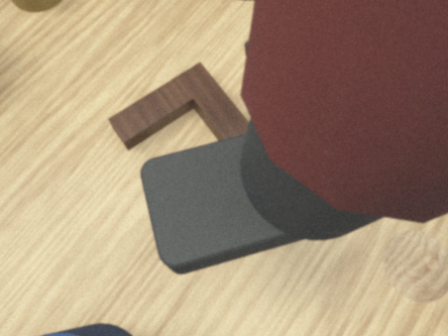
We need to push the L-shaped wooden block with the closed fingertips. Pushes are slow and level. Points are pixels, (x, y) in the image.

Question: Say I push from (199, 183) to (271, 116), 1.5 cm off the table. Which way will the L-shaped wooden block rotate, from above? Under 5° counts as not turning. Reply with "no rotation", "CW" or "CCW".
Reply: CCW
